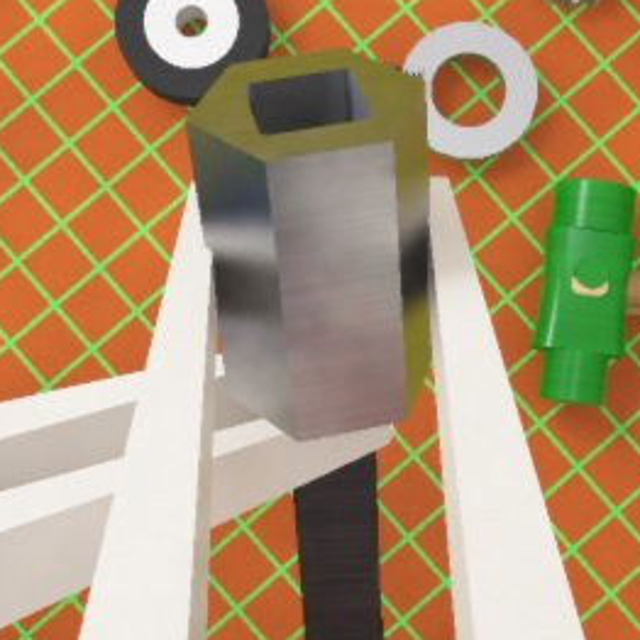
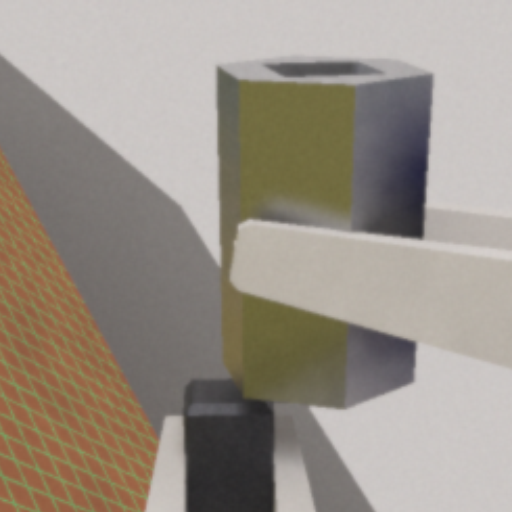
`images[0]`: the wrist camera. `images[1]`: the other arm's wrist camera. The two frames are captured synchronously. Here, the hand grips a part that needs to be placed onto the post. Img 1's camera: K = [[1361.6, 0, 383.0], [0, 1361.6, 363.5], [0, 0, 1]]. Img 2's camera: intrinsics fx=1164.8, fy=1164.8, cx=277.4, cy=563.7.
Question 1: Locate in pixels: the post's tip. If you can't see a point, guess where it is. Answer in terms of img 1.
(327, 330)
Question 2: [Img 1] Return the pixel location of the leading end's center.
(332, 375)
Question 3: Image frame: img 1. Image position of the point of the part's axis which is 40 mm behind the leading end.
(307, 103)
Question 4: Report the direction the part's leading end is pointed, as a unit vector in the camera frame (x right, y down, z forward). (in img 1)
[0.05, 0.78, 0.62]
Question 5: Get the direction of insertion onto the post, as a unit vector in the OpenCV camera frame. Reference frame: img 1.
[0.02, 0.78, 0.62]
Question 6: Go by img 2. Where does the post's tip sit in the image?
(228, 390)
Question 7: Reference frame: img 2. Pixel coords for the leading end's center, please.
(316, 373)
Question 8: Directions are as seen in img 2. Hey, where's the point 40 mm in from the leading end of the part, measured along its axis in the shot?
(322, 71)
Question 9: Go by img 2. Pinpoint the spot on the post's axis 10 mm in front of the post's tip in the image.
(227, 321)
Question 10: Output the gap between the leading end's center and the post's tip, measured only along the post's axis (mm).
2.1 mm
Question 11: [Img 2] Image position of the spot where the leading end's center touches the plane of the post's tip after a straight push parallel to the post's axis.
(316, 388)
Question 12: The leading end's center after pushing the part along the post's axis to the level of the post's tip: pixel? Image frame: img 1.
(333, 387)
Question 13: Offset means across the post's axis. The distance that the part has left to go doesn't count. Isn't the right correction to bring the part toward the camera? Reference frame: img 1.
No
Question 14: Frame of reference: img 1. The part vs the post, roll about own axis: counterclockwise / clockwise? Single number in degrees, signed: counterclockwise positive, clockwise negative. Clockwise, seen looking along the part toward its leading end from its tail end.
11.3
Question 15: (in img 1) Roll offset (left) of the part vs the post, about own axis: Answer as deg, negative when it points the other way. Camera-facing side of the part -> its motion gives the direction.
-11.3
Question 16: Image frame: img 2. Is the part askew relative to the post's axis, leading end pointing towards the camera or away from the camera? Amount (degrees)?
Away, 1.8°
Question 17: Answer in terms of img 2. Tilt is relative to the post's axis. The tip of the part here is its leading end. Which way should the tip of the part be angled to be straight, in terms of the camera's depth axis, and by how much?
Toward the camera, 1.8°
